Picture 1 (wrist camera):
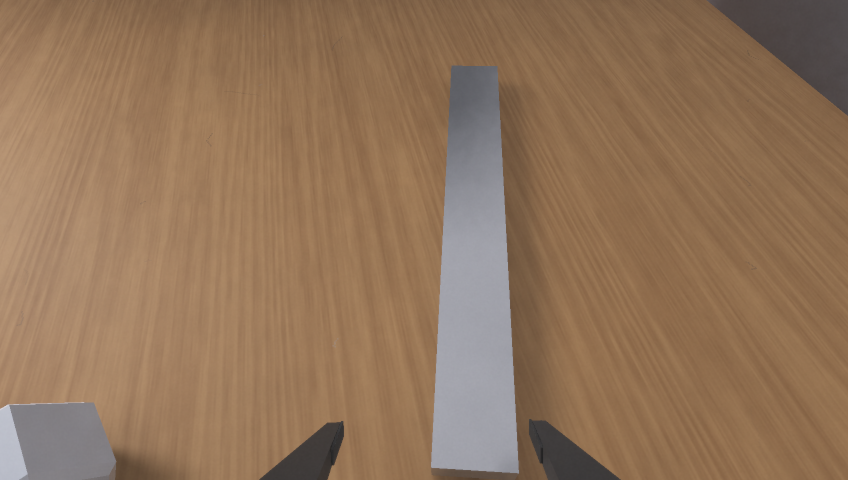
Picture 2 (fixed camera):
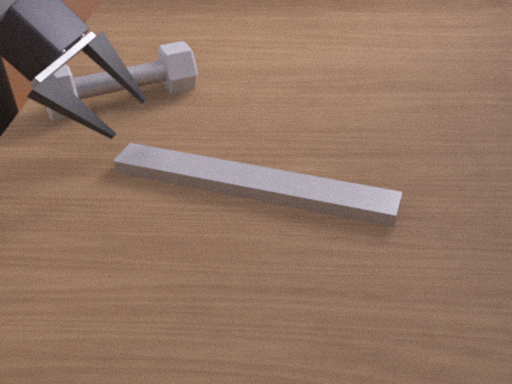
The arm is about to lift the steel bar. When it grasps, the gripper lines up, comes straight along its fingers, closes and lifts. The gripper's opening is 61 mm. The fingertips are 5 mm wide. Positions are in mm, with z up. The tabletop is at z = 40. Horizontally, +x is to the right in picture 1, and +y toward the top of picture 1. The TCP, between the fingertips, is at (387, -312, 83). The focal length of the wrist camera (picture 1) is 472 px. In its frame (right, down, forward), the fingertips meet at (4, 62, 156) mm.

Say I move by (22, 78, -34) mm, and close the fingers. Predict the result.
It swings in the fingers, since they grip too far from its center of mass.

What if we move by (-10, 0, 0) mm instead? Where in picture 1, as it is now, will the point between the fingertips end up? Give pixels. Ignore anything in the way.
(405, 427)

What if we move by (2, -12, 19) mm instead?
(443, 451)

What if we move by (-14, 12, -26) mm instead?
(400, 415)

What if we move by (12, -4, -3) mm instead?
(473, 441)

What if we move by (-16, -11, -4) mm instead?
(386, 467)

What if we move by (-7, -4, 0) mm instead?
(414, 439)
